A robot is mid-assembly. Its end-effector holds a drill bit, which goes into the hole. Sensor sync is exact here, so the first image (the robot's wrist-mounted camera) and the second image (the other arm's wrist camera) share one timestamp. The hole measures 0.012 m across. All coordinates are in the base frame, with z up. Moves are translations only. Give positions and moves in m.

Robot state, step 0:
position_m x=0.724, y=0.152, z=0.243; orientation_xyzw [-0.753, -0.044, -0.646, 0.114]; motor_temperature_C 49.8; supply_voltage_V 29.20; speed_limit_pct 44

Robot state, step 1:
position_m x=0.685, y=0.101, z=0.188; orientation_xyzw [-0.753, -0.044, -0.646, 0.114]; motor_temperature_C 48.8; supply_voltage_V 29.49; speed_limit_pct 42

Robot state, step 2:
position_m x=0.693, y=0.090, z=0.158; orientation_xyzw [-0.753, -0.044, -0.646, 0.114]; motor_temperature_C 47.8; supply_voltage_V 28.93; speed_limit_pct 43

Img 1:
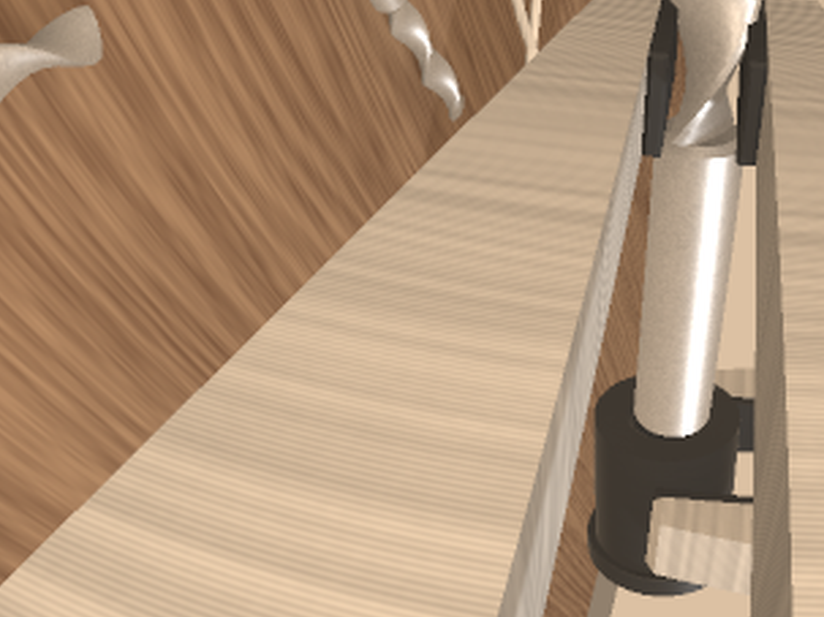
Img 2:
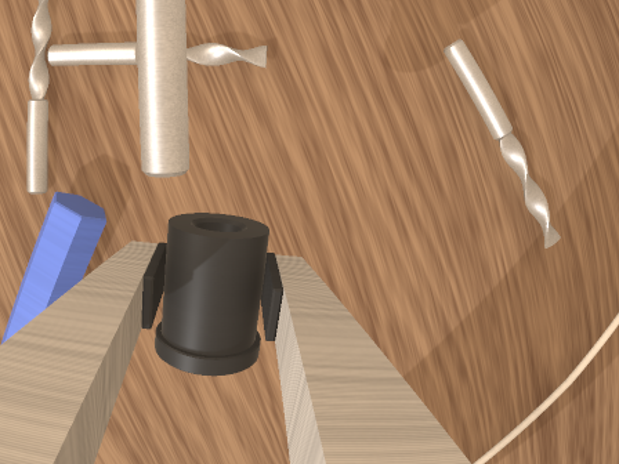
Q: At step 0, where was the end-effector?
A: x=0.724, y=0.152, z=0.243
